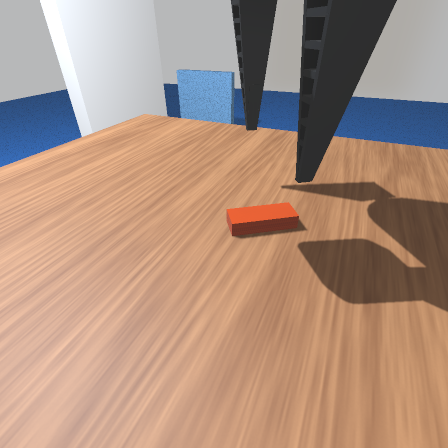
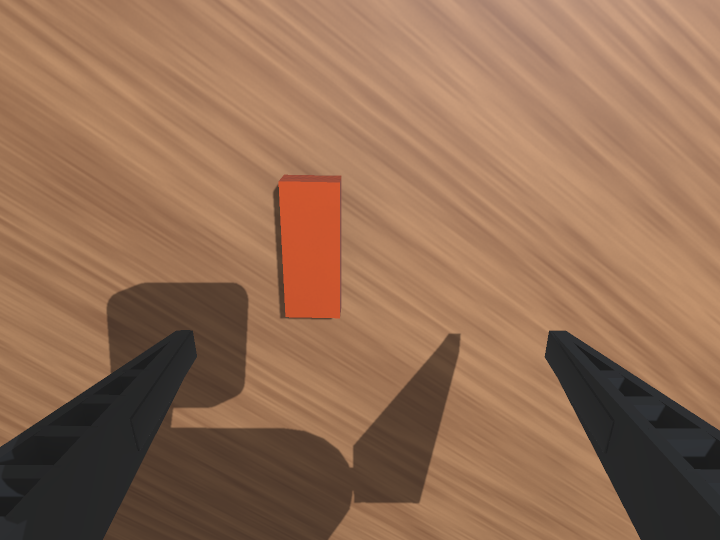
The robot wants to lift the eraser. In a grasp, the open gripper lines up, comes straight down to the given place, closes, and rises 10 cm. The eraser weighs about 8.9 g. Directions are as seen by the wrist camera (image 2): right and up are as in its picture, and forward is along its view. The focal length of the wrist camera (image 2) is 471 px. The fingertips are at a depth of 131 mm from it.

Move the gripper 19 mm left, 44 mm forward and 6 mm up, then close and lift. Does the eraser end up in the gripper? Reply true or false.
true
